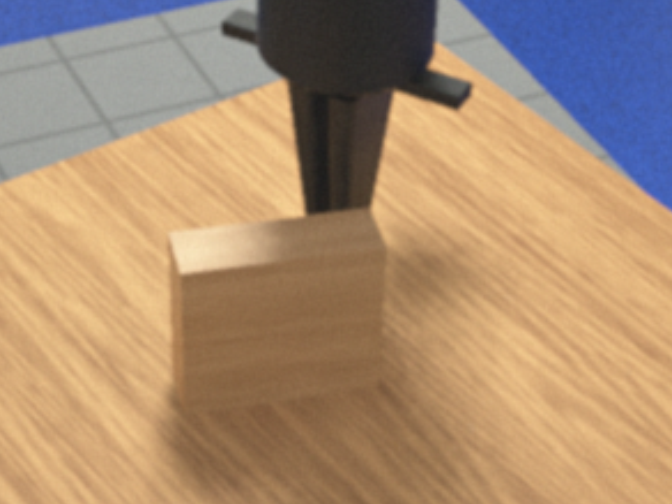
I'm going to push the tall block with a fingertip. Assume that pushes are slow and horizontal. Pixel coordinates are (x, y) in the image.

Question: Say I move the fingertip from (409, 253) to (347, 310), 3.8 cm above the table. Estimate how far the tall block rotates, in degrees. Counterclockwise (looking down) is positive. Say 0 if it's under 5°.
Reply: -25
